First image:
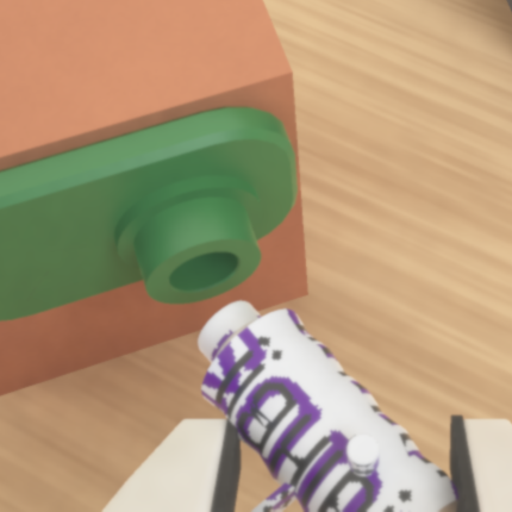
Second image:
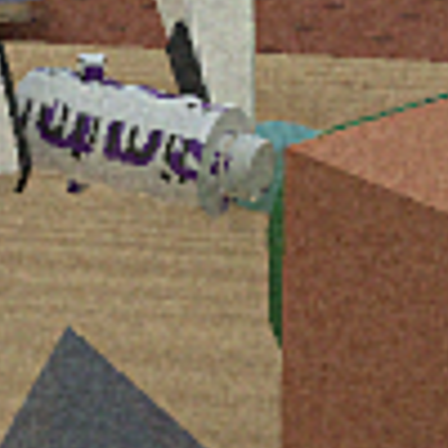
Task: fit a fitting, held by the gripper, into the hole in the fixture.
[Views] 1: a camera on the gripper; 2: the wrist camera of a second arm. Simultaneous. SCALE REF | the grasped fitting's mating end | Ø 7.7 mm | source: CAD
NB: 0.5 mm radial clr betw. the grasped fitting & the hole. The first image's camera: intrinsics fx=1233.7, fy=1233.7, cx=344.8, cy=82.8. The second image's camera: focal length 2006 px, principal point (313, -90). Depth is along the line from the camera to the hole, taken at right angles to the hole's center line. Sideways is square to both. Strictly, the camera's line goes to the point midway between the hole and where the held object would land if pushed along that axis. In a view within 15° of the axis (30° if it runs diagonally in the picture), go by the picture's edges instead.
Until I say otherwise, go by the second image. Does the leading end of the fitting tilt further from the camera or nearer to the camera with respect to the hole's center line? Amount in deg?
further, 20°
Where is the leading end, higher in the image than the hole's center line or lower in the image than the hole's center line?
higher
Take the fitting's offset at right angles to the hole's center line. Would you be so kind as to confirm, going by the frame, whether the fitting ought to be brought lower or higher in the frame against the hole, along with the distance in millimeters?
Lower, 3.3 mm
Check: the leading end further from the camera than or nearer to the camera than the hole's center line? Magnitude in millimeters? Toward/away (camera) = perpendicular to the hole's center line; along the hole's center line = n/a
nearer, 2.0 mm
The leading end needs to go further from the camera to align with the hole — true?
yes
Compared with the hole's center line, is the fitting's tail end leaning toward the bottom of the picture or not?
yes
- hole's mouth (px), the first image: (204, 272)
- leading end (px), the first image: (223, 324)
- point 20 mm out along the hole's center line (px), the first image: (252, 422)
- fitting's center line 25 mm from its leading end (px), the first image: (366, 485)
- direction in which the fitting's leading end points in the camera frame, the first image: [-0.66, -0.59, 0.47]
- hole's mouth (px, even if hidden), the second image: (312, 222)
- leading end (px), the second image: (261, 170)
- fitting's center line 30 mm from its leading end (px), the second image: (54, 120)
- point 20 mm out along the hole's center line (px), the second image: (205, 175)
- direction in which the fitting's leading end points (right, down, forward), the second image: [0.90, 0.16, -0.41]
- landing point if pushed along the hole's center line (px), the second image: (312, 192)
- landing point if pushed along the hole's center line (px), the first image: (201, 257)
